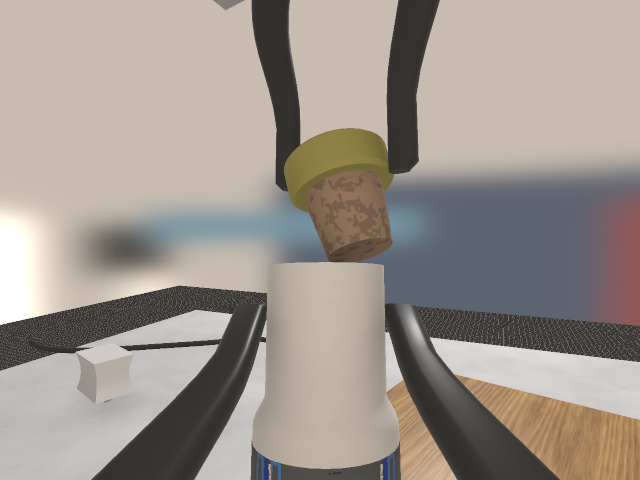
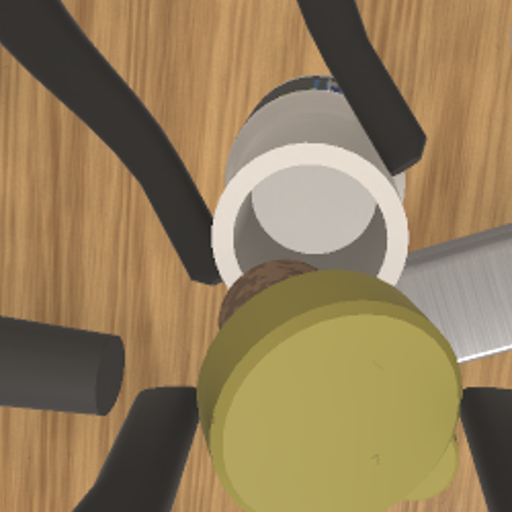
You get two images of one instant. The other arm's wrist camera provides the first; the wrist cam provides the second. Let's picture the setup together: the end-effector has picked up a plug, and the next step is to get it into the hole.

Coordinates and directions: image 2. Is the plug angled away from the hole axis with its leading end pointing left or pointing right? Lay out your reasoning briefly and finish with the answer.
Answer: Leading end at (278, 316)
20 mm back along its center line: (327, 397)
If it were straight, that would be at (266, 389)
The difference has a component of 61.4 px right
At about 9.59 px/mm, that's 61.4 / 9.59 = 6.4 mm
Its rear end leans asin(6.4 / 20) = 19° that way, so its leading end points left
So: Left

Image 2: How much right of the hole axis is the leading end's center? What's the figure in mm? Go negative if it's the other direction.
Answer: -2.7

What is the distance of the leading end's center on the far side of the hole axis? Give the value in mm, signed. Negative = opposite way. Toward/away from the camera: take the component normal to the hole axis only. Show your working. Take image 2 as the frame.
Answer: Image 2: leading end at (278, 316), hole at (310, 240)
Image 1: leading end at (360, 251), hole at (325, 266)
Let g be the gap along the axis, d the offset away from image 2's camera, and s the offset to the right in image 2
s ≈ -2.7 mm
In image 2 it looks 9.9 mm out along the axis: 0.29 g + 0.95 d + 0.04 s = 9.9
In image 1 it looks 3.4 mm out along the axis: 1.0 g - 0.04 d - 0.04 s = 3.4
Solving: g = 3.7 mm, d = 9.4 mm
So: 9.4
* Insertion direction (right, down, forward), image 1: [0.00, 0.99, -0.15]
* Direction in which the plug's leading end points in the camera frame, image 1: [0.23, 0.90, -0.36]
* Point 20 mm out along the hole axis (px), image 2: (305, 297)
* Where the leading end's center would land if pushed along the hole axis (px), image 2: (280, 305)
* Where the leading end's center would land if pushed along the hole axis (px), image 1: (360, 267)

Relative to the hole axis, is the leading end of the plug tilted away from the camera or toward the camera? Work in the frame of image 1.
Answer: Toward

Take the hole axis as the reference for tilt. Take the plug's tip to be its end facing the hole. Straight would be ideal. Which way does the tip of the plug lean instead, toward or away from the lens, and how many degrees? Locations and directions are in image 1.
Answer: Toward the lens, 13°

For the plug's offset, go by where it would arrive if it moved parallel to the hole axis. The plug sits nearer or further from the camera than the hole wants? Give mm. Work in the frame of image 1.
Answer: Further, 5.7 mm.

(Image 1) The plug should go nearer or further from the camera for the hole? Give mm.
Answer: Nearer, 5.7 mm.
